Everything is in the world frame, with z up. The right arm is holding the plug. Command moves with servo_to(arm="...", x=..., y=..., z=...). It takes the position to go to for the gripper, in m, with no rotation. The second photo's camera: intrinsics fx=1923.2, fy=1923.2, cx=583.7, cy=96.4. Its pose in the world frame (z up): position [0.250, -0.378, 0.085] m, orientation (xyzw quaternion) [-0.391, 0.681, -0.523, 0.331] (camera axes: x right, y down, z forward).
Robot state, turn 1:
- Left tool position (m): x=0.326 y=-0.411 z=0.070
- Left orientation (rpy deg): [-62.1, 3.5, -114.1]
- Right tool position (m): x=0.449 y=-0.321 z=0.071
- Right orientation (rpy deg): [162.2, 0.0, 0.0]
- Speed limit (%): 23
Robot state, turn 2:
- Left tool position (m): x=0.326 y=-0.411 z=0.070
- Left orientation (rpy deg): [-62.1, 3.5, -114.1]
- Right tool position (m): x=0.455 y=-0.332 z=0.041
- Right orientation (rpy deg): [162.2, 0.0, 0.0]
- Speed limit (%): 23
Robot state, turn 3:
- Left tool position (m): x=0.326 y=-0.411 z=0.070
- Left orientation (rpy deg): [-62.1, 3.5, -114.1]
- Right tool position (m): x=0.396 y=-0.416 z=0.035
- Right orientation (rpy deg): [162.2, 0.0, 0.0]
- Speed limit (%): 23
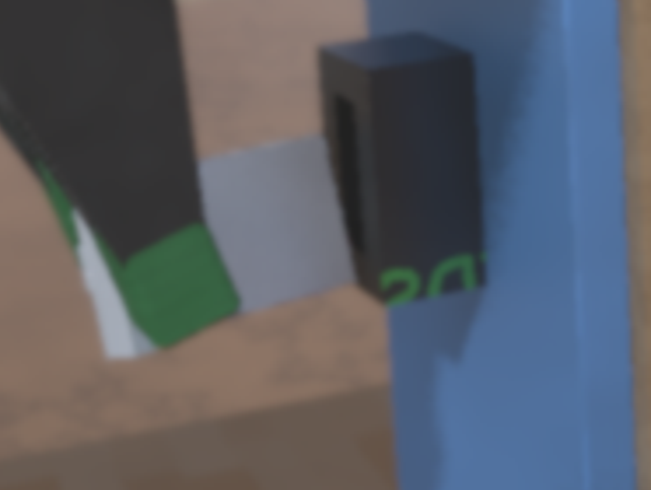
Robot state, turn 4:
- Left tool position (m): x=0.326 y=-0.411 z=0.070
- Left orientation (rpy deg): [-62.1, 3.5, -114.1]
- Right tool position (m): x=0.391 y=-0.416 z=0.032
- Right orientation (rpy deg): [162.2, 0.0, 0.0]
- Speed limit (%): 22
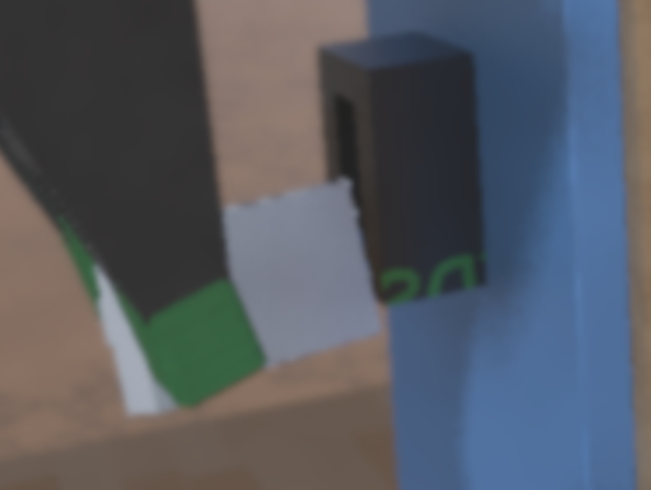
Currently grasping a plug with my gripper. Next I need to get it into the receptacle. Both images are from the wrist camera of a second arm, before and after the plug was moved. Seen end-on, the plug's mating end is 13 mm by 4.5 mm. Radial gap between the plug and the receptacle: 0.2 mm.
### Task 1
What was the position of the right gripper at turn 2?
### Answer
x=0.455 y=-0.332 z=0.041
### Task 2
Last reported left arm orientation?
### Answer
[-62.1, 3.5, -114.1]
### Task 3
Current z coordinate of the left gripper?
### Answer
0.070
